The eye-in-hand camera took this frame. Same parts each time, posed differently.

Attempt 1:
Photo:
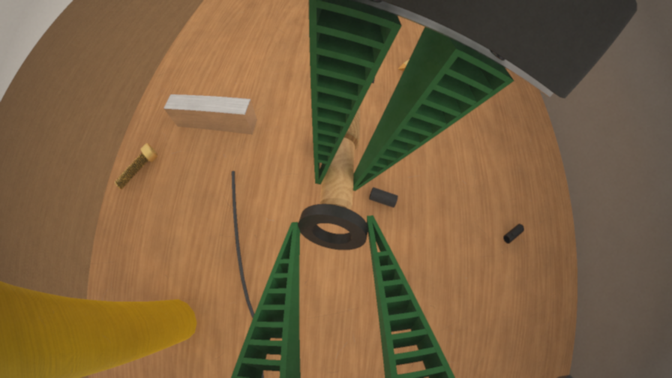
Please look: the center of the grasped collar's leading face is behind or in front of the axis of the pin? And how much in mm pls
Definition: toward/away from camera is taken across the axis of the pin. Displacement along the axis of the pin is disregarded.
In front, 1.7 mm
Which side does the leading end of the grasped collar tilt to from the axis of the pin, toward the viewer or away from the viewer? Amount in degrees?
Away, 9.7°
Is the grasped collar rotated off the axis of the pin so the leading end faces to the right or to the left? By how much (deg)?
Right, 8.0°
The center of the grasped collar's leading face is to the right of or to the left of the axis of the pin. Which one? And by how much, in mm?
Left, 0.2 mm
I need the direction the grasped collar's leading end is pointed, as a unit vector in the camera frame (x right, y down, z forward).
[0.20, -0.77, 0.61]

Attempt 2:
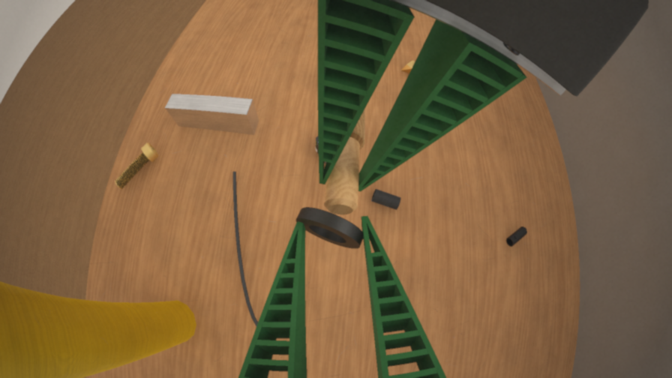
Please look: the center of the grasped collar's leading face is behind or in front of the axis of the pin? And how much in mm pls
Behind, 1.8 mm
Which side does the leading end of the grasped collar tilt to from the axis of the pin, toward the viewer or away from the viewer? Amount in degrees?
Toward, 5.3°
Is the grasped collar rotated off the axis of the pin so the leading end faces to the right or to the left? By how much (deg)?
Right, 17.6°
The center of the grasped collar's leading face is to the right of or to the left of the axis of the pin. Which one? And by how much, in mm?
Left, 3.2 mm
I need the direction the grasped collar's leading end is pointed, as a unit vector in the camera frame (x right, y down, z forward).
[0.37, -0.84, 0.38]

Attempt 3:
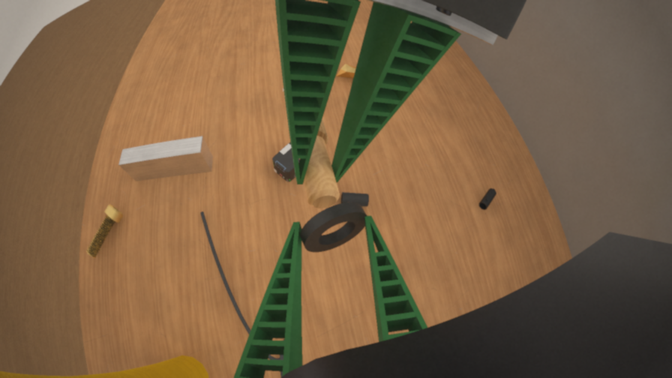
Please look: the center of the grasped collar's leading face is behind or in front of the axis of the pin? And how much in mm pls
Behind, 0.8 mm
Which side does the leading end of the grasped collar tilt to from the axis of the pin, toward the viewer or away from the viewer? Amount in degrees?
Away, 1.4°
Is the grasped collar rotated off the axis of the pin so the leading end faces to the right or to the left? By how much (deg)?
Left, 11.9°
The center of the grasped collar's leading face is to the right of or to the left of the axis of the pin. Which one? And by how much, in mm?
Right, 0.8 mm
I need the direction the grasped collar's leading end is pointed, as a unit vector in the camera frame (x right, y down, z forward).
[-0.43, -0.74, 0.53]

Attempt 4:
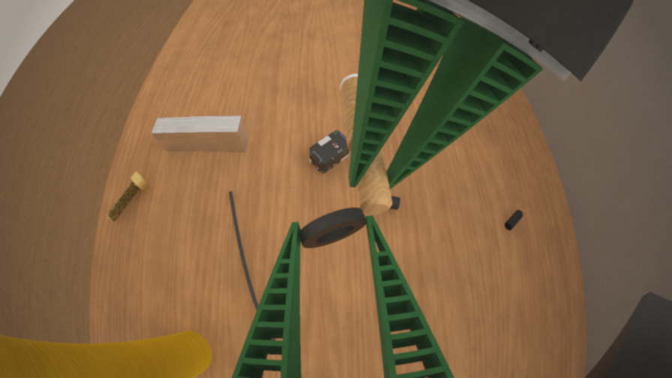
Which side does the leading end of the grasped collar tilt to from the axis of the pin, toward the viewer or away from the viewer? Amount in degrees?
Toward, 8.5°
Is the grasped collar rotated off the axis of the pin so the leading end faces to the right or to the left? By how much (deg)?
Left, 16.9°
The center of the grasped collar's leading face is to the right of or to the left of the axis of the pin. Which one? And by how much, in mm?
Left, 21.1 mm
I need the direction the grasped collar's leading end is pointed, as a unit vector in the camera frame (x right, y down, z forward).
[-0.36, -0.85, 0.39]

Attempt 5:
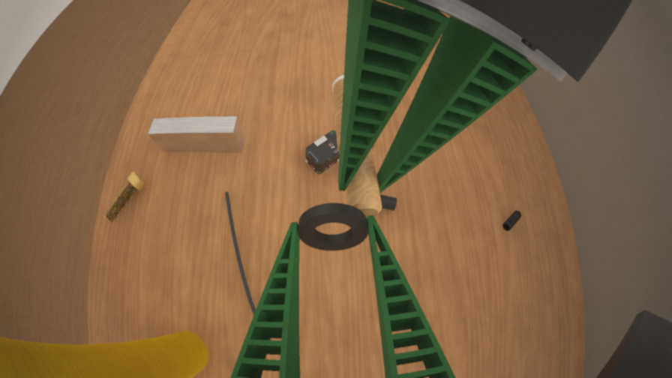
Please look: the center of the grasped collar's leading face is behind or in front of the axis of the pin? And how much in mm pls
Behind, 0.5 mm
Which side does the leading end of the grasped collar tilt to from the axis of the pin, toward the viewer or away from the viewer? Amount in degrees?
Away, 11.4°
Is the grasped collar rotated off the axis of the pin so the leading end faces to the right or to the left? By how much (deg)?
Right, 1.1°
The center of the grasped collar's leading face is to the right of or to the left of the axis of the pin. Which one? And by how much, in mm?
Left, 15.0 mm
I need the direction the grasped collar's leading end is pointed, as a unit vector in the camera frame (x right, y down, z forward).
[-0.03, -0.74, 0.67]

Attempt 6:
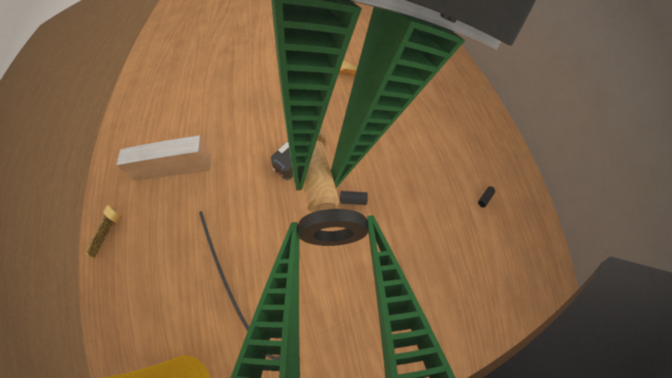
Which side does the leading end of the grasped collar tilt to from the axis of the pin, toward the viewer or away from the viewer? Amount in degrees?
0.0°
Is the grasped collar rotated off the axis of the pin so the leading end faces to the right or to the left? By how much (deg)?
Right, 10.1°
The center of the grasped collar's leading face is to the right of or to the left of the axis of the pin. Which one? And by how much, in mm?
Right, 2.1 mm
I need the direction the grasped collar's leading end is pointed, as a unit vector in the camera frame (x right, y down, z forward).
[-0.07, -0.85, 0.52]

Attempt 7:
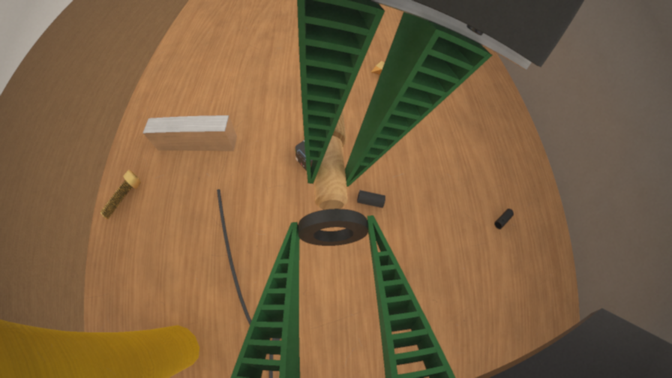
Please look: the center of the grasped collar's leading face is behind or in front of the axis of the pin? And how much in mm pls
0.0 mm
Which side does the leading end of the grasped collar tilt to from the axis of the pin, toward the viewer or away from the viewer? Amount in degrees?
0.0°
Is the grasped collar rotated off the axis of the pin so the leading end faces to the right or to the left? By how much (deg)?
0.0°
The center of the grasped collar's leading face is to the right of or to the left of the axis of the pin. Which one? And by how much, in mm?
0.0 mm
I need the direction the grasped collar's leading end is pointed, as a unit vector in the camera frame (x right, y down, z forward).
[-0.07, -0.85, 0.52]

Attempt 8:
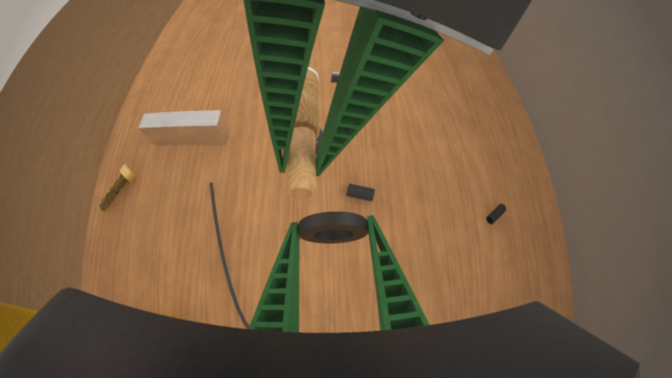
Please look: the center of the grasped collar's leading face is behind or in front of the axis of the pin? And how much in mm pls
In front, 1.8 mm
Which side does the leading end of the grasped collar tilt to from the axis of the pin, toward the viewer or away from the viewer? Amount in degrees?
Toward, 3.8°
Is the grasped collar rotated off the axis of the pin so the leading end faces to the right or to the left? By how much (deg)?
Right, 0.8°
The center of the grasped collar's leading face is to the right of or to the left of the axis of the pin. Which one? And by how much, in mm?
Right, 14.7 mm
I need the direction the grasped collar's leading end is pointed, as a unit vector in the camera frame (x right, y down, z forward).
[-0.04, -0.89, 0.44]
